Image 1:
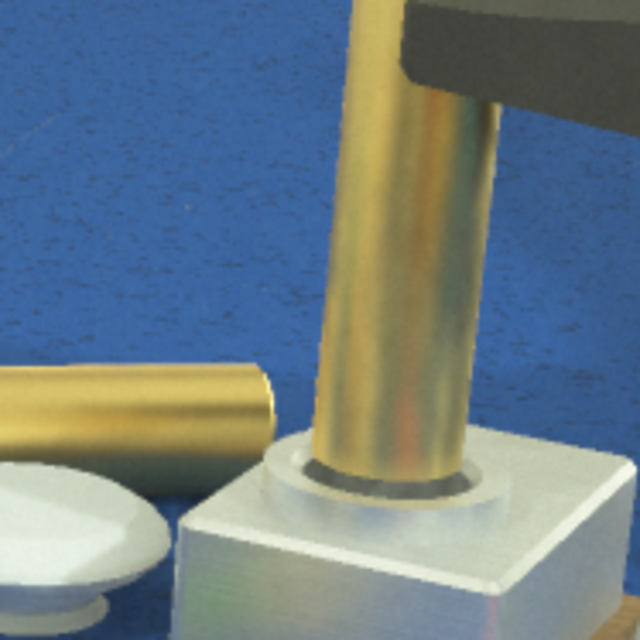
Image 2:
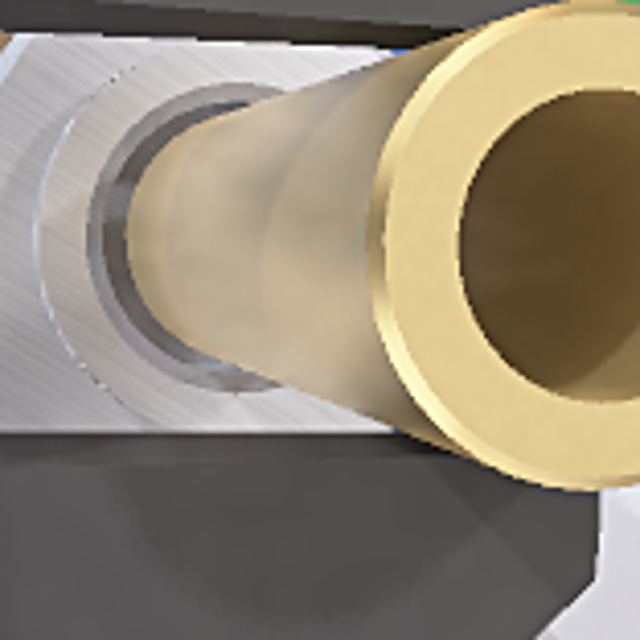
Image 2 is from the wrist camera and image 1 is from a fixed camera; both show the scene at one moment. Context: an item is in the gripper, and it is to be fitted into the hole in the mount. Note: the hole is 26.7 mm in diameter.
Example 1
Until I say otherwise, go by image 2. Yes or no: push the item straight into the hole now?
Yes. It's lined up and straight, so push it straight in.
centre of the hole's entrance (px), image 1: [387, 467]
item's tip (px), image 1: [386, 455]
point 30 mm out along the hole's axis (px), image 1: [405, 283]
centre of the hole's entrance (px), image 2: [242, 238]
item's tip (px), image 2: [250, 237]
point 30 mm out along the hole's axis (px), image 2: [312, 239]
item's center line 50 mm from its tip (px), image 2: [387, 240]
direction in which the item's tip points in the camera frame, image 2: [-0.30, -0.02, 0.96]
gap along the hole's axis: 1.9 mm
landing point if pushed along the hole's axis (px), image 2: [246, 237]
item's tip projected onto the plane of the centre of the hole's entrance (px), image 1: [385, 467]

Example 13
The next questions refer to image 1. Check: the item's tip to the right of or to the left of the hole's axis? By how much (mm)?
left, 0.3 mm

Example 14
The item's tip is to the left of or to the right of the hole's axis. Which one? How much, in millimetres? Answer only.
left, 0.3 mm
